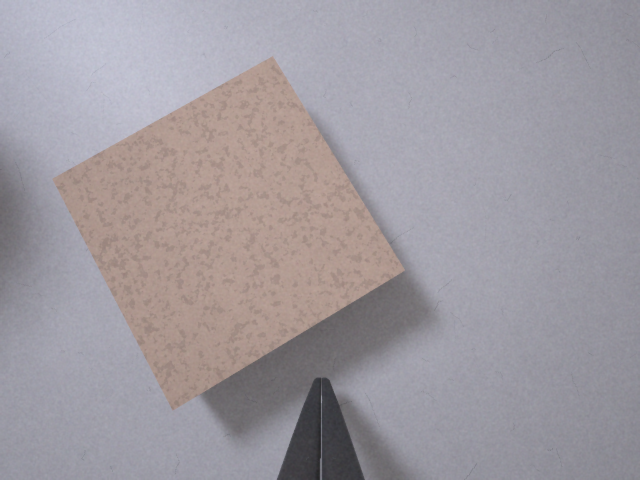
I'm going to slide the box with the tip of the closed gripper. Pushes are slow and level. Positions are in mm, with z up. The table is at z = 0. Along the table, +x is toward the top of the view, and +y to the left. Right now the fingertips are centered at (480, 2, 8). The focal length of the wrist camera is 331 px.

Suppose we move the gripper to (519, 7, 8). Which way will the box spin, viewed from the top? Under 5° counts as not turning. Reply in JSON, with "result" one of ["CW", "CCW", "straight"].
{"result": "CCW"}

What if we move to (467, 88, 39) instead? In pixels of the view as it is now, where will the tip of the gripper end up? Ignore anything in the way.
(25, 462)
